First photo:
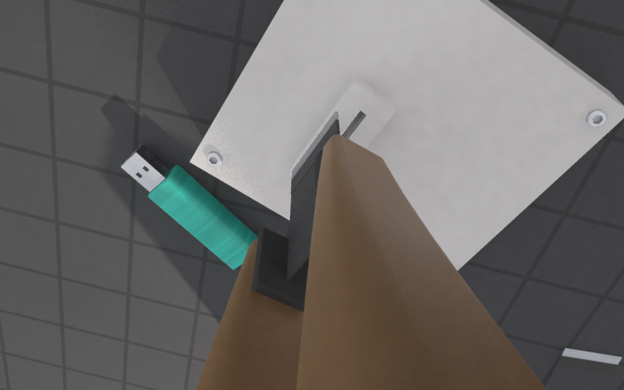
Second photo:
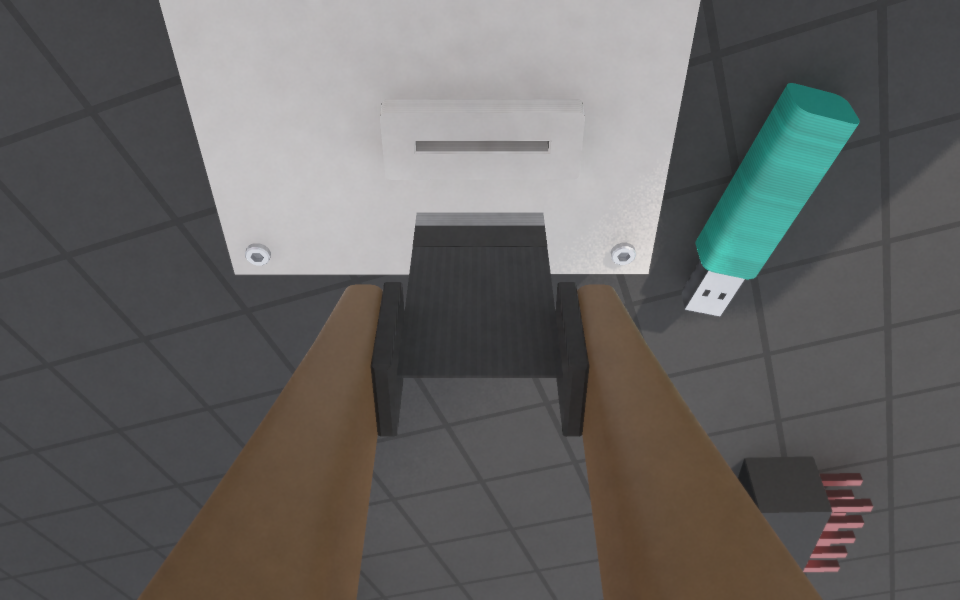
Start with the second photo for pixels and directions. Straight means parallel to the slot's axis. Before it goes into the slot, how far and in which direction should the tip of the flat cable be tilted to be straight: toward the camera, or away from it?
7.8° toward the camera
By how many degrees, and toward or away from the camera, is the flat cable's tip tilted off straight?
7.8 degrees, away from the camera.
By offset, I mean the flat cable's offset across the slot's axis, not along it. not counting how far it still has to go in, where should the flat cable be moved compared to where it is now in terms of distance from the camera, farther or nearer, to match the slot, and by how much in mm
nearer, 7.2 mm
